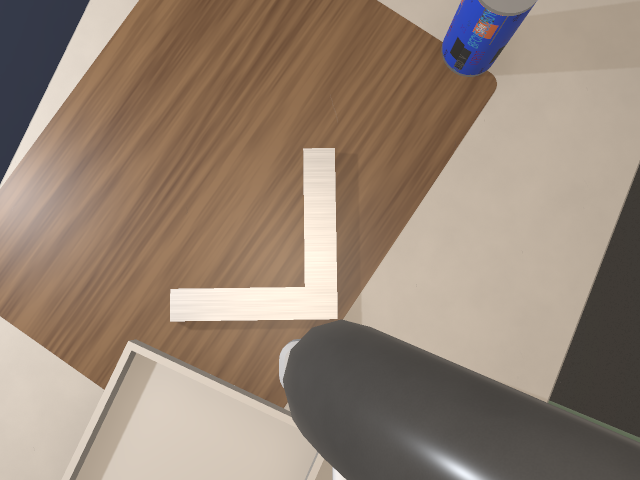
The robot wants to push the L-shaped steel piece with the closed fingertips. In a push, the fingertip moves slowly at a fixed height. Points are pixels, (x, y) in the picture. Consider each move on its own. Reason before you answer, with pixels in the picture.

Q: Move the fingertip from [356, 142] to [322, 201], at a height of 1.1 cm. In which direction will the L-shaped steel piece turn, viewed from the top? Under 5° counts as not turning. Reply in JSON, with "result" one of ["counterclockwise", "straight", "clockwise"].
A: Center of mass: [284, 264]
Looking along the push, its line passes 0.1 cm left of the center of mass.
The fingertip meets that side 59° from head-on, so it slides along it, and the force ends up right of the center of mass.
That turns it counterclockwise.
Answer: {"result": "counterclockwise"}

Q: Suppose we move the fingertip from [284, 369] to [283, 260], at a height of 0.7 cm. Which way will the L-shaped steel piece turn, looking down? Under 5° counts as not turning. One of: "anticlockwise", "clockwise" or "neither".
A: Center of mass: [284, 264]
Looking along the push, its line passes 0.1 cm left of the center of mass.
That leaves almost no lever to turn it.
Answer: neither

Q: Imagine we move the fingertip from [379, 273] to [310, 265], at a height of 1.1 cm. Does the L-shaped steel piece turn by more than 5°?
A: Center of mass: [284, 264]
Looking along the push, its line passes 0.1 cm right of the center of mass.
That leaves almost no lever to turn it.
Answer: No.
